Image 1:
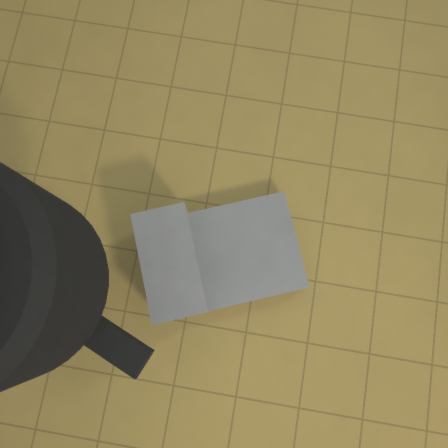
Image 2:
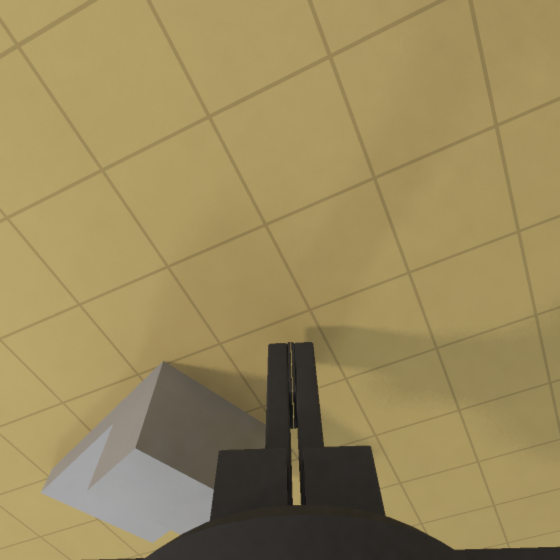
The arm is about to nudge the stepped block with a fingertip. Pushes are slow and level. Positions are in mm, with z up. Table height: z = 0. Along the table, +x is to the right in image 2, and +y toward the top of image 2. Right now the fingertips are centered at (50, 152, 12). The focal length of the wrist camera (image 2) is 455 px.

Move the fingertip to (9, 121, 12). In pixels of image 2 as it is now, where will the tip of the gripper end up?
(185, 419)

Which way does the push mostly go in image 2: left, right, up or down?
left

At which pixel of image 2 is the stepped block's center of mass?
(170, 465)

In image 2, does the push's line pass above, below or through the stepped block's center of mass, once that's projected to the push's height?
Above it

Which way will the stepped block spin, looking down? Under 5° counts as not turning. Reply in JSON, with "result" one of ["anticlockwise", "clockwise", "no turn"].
{"result": "anticlockwise"}

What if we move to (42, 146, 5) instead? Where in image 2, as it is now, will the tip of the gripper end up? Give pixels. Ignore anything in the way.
(269, 359)

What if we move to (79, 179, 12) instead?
(383, 294)
